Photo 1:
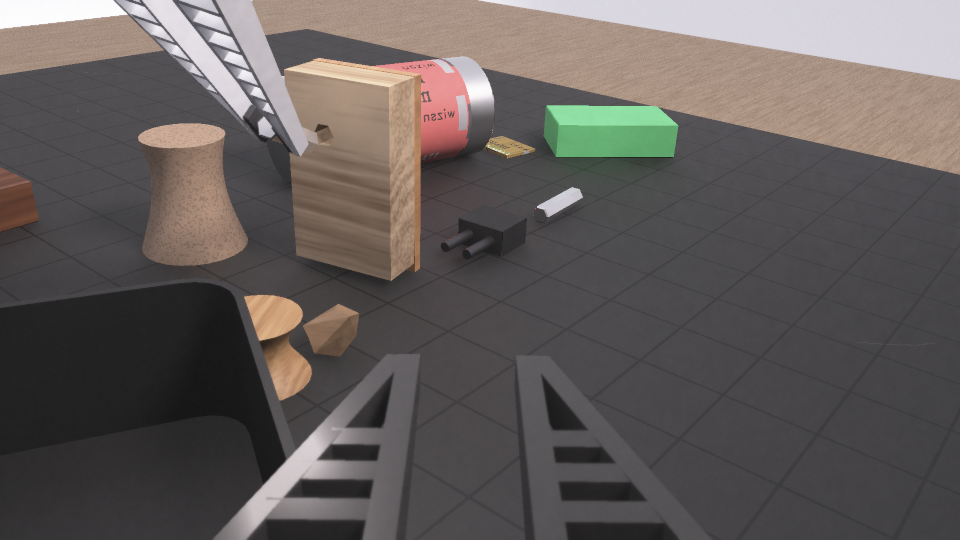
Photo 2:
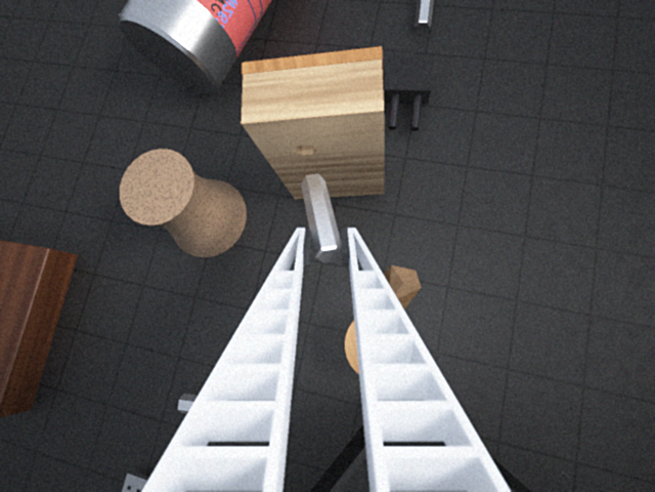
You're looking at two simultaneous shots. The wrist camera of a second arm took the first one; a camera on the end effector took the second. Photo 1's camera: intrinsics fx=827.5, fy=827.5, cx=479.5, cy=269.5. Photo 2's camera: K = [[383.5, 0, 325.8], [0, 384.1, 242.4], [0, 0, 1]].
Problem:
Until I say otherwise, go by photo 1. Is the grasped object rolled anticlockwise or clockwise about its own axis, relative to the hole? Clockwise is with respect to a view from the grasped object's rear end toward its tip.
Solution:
Clockwise

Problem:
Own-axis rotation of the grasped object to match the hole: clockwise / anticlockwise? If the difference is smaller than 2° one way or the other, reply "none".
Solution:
Anticlockwise

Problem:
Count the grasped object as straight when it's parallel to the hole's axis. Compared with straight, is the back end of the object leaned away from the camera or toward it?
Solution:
Toward the camera

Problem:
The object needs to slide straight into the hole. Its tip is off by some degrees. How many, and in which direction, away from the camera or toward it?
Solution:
24 degrees, away from the camera.

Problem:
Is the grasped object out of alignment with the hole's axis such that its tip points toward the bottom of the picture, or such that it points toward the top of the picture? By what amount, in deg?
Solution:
Down, 16°

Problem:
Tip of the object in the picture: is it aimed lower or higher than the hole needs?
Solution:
lower

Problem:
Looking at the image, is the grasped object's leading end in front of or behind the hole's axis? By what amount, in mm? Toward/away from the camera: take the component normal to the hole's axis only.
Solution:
In front, 3.5 mm

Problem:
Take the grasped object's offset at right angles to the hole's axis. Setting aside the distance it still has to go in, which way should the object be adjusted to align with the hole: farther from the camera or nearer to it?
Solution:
Farther
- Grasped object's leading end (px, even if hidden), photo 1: (308,141)
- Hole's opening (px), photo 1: (323,135)
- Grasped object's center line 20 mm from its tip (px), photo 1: (287,133)
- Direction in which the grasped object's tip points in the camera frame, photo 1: [0.17, -0.01, 0.99]
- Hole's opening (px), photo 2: (305,150)
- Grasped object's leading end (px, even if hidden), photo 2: (312,181)
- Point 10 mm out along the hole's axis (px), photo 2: (305,173)
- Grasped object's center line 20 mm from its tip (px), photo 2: (321,219)
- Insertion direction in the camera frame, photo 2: [-0.01, -0.98, 0.21]
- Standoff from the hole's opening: 14.1 mm
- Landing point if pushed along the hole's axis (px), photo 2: (312,147)
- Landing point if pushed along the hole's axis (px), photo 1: (329,132)
